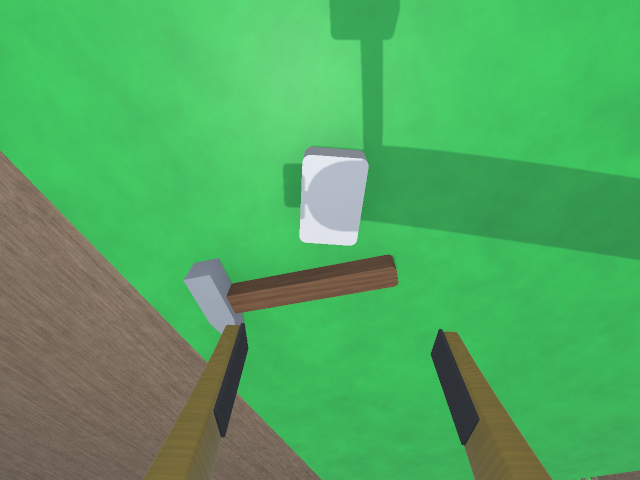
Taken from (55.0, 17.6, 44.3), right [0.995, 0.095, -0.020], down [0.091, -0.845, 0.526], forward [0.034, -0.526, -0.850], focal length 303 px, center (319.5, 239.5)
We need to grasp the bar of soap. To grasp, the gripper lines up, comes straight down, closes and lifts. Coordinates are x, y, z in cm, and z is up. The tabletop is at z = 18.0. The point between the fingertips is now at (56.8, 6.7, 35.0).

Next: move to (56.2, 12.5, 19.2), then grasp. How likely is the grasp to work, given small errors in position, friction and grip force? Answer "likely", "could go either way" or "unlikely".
unlikely

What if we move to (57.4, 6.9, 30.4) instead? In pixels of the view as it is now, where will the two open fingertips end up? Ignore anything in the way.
(275, 271) and (422, 276)

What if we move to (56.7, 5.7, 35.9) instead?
(241, 368) and (431, 374)

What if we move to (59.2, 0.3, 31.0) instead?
(298, 355) and (423, 359)

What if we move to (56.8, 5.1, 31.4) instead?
(261, 306) and (407, 311)

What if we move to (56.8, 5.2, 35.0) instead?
(247, 357) and (424, 362)

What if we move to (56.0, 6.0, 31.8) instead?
(245, 298) and (398, 303)

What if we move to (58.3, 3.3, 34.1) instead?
(280, 369) and (438, 374)
